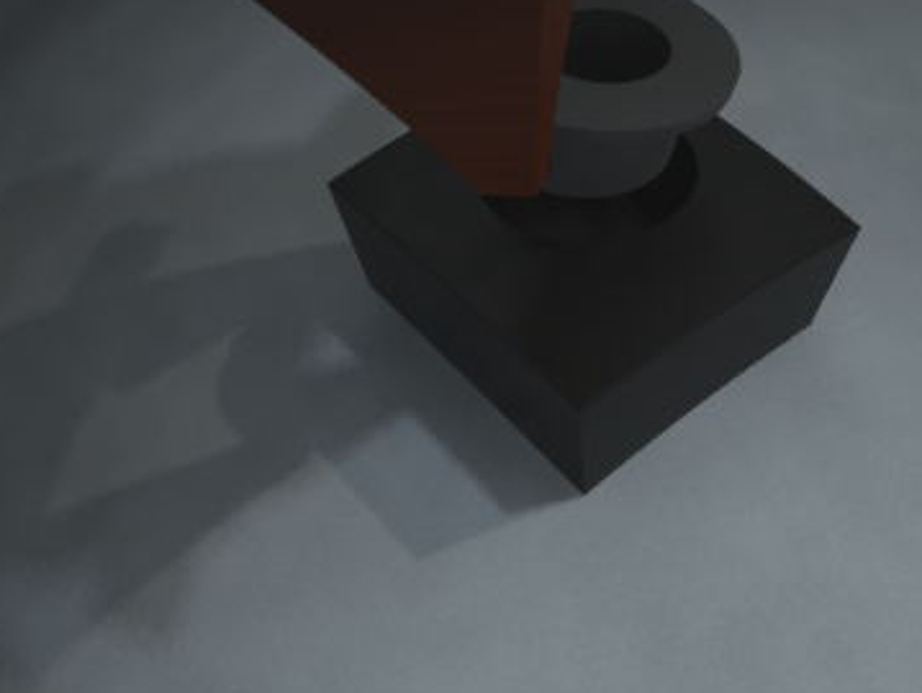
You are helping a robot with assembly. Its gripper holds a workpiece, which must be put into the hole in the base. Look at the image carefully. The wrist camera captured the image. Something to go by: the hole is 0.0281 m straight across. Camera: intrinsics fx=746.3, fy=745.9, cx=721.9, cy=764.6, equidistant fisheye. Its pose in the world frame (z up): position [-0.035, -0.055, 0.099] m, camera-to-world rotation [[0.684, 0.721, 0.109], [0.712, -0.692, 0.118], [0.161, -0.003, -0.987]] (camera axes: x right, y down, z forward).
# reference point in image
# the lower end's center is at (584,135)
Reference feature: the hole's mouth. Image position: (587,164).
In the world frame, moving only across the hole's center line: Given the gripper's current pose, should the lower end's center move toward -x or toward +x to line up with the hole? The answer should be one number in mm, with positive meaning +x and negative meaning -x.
+2.0
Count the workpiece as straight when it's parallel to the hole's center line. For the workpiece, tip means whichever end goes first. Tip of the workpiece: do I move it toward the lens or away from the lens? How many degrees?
Toward the lens, 4°
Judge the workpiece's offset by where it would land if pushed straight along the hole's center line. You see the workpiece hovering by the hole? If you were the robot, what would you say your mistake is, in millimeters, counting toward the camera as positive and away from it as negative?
-2.1 mm
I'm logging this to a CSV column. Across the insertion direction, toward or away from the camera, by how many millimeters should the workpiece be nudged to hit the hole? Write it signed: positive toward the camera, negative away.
2.1
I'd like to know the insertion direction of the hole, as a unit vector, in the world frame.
[0.00, 0.00, -1.00]
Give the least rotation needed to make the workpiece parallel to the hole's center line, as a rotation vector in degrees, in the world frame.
[2, -7, 0]
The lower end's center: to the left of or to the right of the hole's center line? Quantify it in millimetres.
0.6 mm left
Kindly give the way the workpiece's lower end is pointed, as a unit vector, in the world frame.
[-0.13, -0.04, -0.99]
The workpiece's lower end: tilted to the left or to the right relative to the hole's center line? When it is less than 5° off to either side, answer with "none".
left
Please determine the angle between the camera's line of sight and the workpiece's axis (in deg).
45
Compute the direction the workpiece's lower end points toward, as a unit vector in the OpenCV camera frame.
[-0.27, -0.06, 0.96]
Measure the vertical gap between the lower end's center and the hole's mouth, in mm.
3.7
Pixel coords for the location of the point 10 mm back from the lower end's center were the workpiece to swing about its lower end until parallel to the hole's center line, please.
(585,77)
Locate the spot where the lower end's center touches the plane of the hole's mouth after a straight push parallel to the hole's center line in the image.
(583,154)
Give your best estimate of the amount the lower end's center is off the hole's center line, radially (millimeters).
2.2
